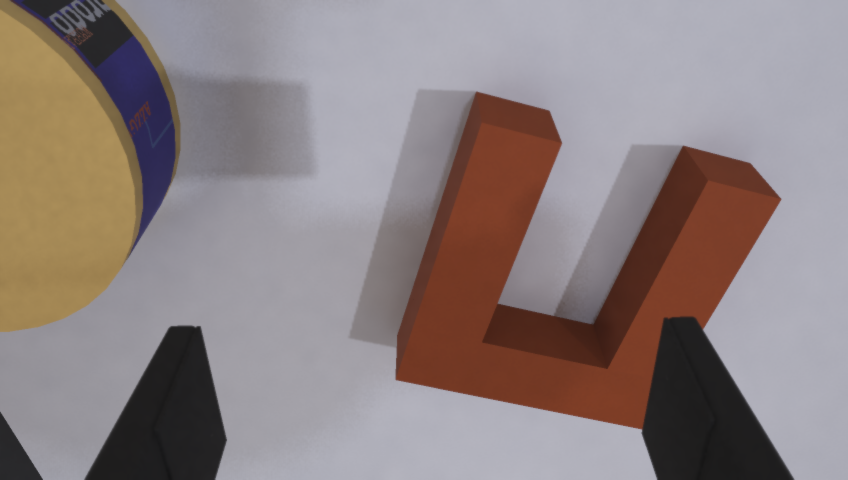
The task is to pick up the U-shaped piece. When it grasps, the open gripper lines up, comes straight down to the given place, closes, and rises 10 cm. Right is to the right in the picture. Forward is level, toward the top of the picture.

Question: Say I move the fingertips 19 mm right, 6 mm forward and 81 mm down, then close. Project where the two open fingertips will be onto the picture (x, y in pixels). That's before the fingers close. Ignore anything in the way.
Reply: [370, 133] and [647, 127]

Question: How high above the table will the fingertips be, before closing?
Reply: 9 mm

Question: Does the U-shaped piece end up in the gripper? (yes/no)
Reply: yes

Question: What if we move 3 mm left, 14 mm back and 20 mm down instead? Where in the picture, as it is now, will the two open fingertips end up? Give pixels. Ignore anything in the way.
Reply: [233, 363] and [592, 357]

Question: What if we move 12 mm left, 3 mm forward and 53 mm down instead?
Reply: [213, 202] and [529, 196]

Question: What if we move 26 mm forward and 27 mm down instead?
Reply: [230, 154] and [634, 146]

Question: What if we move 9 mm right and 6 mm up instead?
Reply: [263, 414] and [721, 406]

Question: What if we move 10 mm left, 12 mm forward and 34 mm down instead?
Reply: [197, 205] and [561, 198]
